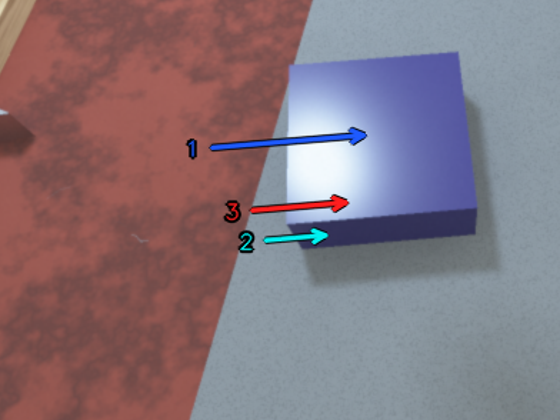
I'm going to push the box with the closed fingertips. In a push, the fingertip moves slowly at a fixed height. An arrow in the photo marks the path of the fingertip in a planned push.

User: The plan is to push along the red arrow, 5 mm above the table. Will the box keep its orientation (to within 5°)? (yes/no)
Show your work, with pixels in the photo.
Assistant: The push goes from [252, 210] to [345, 202].
In the photo, it goes mostly right.
The center of mass is at [381, 149]. Projected to the push's height, it's at [383, 160].
The push's line passes below the center of mass.
Pushing right, below the center of mass, turns it counterclockwise.
Answer: no
